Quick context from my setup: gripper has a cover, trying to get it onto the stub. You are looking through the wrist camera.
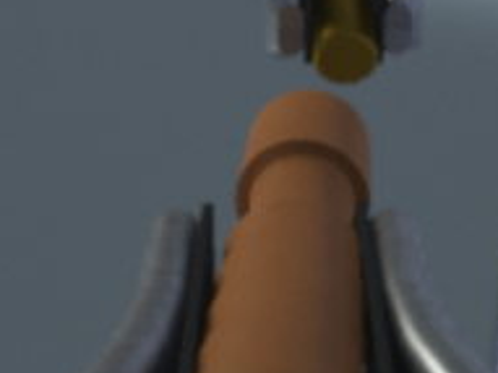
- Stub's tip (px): (345, 61)
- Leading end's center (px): (309, 145)
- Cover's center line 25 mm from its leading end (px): (299, 222)
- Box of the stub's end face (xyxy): [317, 37, 374, 83]
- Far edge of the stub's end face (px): (347, 83)
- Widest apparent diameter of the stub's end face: 56 px
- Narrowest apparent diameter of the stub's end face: 46 px
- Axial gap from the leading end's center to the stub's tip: 13.3 mm
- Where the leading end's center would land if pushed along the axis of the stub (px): (307, 91)
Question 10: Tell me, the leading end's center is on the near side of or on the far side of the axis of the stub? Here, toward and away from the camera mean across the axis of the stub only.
Far side
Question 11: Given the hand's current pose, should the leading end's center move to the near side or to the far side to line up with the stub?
Near side
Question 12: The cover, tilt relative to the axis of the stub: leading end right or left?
Right
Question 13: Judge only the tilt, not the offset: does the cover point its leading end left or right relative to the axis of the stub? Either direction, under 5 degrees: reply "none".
none
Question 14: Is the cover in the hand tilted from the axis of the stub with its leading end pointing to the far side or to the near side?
Far side
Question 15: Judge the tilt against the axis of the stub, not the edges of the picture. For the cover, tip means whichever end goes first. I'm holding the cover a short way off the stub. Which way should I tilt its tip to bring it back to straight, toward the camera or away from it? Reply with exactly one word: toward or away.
toward
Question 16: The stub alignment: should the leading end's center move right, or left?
Right
